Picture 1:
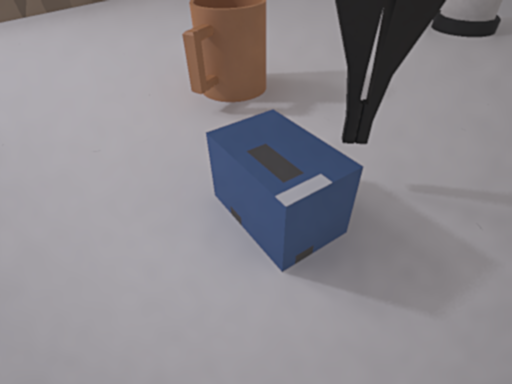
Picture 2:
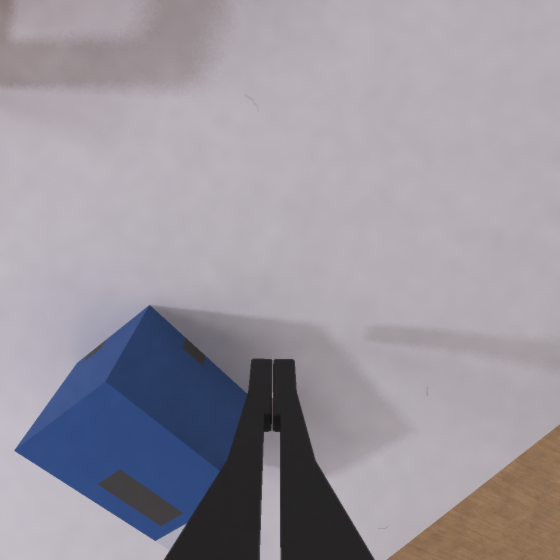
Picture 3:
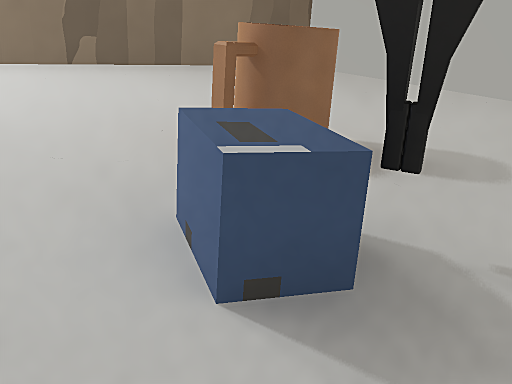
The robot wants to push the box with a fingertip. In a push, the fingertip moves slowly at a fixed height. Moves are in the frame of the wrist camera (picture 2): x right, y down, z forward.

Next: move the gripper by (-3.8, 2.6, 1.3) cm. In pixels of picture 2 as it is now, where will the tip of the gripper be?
(179, 425)

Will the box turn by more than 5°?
No
